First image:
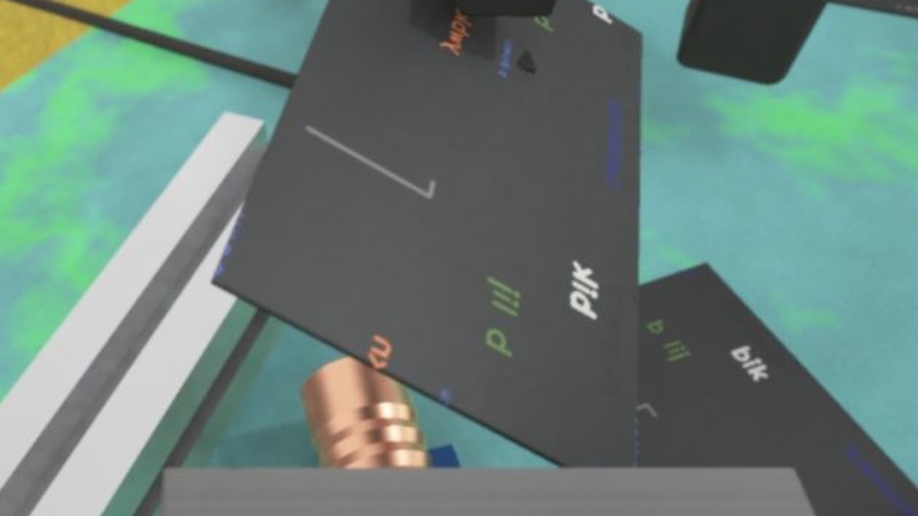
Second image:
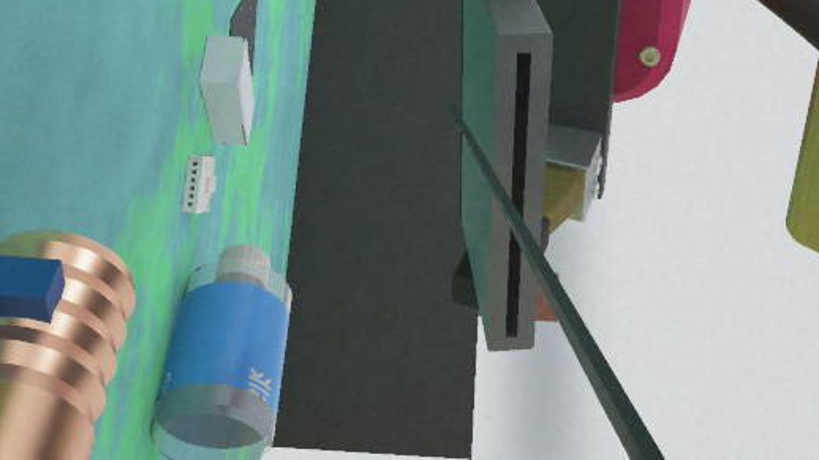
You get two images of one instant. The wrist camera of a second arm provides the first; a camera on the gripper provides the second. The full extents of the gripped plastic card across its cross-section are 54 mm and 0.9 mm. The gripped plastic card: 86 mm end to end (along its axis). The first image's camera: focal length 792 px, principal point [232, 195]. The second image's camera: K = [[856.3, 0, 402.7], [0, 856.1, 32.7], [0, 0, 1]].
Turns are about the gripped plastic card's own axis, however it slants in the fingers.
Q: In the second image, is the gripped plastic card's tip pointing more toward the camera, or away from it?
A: Away

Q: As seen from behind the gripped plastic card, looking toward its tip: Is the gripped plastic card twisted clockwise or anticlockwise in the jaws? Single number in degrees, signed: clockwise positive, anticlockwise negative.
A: -27

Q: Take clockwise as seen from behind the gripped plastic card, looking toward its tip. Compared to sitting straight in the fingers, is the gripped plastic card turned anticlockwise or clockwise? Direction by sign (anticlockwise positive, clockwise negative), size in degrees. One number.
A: 27
